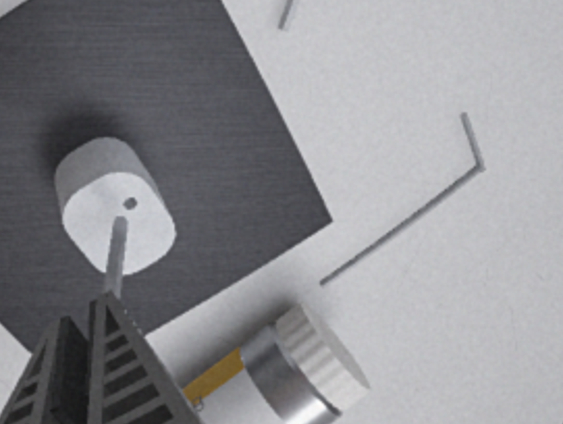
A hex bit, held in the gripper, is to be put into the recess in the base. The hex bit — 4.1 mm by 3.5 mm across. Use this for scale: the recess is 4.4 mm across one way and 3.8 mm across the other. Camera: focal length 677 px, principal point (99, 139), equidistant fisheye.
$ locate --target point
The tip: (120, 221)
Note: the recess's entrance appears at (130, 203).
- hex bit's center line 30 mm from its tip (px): (113, 278)
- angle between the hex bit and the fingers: 9°
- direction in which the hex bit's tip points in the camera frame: [0.09, -0.33, 0.94]
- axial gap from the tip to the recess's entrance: 5.6 mm
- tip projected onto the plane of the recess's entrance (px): (117, 210)
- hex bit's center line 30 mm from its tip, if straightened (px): (145, 290)
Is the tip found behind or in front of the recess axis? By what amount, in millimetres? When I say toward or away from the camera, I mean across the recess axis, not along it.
behind, 0.5 mm
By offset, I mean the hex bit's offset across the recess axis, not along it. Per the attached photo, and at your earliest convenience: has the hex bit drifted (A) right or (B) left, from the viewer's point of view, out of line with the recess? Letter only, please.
B
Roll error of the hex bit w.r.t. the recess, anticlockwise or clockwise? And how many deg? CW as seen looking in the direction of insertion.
Hard to tell from this view: somewhere between 25° clockwise and 15° anticlockwise. I'd look again from closer, or from another side.
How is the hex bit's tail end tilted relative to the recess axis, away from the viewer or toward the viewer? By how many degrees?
toward, 11°
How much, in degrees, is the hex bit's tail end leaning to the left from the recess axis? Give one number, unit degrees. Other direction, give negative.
11
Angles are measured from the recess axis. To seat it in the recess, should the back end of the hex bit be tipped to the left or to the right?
right
